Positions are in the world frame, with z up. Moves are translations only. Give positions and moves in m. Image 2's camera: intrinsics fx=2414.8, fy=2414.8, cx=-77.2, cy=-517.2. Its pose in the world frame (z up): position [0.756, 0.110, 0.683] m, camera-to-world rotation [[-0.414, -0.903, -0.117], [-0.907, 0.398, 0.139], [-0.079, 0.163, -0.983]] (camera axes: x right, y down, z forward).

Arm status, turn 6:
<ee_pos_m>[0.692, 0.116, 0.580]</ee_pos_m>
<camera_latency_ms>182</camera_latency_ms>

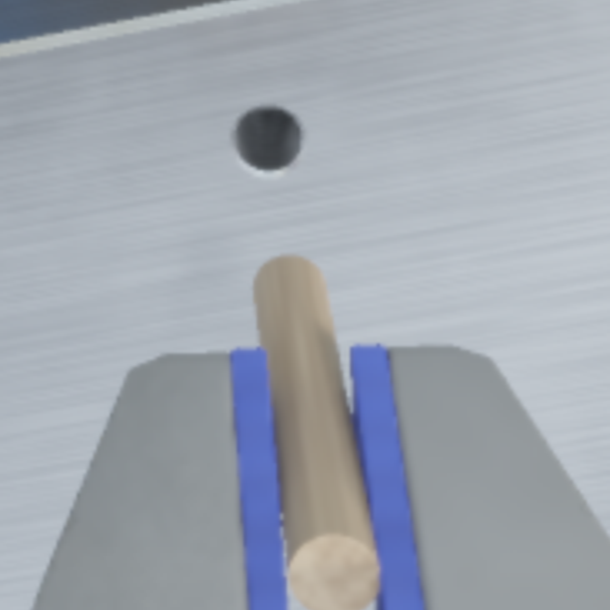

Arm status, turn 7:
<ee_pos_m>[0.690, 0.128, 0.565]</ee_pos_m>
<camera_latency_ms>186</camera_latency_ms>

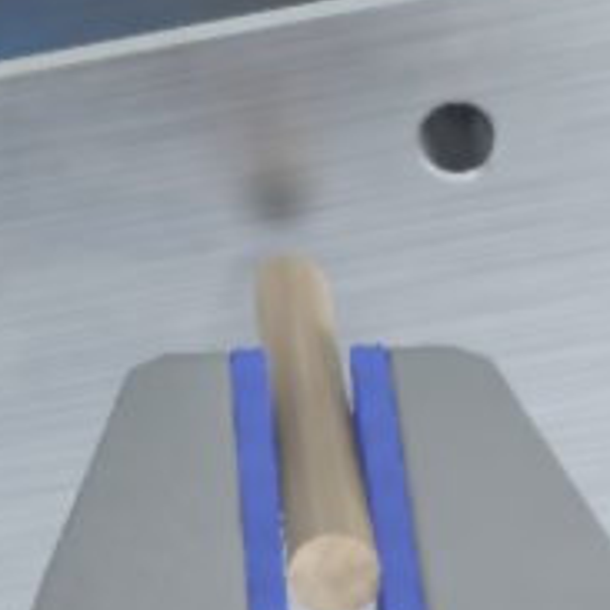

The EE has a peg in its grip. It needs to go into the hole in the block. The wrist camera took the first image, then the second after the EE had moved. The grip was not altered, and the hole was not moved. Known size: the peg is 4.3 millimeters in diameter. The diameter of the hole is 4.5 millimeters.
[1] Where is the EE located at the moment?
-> [0.690, 0.128, 0.565]

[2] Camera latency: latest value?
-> 186 ms
